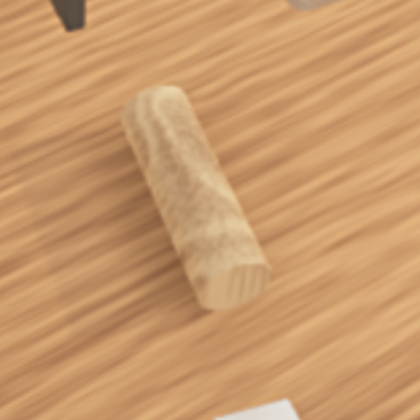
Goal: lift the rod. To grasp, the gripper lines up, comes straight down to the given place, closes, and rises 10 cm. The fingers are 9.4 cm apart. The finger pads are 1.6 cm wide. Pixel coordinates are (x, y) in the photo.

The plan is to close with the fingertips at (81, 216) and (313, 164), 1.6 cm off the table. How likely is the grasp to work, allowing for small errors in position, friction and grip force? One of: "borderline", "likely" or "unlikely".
likely
